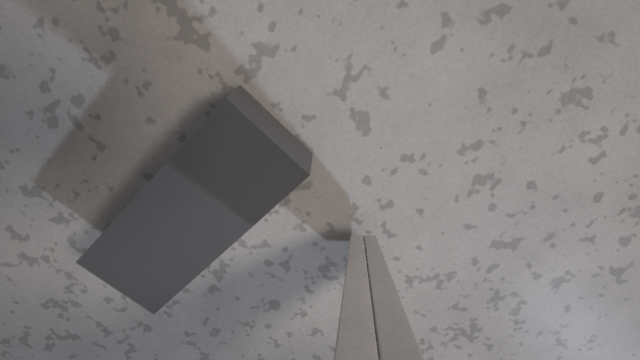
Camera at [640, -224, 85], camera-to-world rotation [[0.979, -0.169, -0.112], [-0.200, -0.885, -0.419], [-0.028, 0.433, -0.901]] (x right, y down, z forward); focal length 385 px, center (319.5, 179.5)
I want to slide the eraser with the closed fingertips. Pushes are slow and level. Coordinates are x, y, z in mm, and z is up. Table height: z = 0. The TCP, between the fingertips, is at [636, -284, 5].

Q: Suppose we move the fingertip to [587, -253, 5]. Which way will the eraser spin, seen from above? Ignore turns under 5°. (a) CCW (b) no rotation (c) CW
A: a
